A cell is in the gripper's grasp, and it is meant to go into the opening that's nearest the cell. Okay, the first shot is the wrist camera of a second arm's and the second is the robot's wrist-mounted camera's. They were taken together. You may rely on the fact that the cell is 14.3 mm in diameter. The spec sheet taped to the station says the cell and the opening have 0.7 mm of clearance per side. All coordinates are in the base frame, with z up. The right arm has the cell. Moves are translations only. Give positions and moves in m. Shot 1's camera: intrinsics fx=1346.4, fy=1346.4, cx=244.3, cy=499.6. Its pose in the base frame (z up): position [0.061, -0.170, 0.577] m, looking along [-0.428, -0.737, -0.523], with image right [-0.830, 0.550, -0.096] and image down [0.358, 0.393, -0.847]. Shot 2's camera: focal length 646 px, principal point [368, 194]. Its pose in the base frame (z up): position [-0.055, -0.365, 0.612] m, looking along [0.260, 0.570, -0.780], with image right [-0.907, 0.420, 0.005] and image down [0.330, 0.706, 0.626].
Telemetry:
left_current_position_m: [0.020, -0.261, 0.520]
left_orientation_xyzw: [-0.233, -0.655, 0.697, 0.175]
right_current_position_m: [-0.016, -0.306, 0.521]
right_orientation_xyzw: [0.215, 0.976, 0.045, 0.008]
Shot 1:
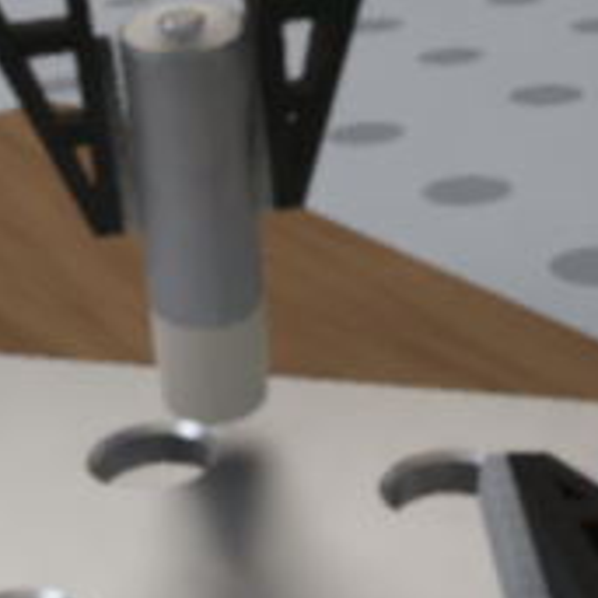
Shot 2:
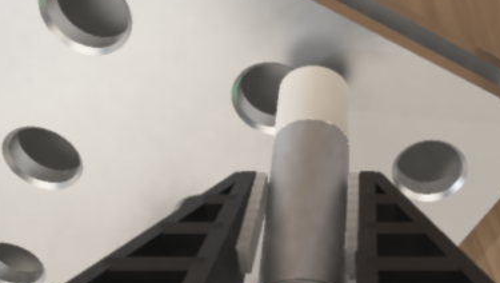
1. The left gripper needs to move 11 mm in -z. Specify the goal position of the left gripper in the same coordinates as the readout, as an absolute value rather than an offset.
[0.020, -0.261, 0.509]
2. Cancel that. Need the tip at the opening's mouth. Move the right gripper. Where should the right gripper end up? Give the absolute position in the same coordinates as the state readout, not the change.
[-0.005, -0.306, 0.516]
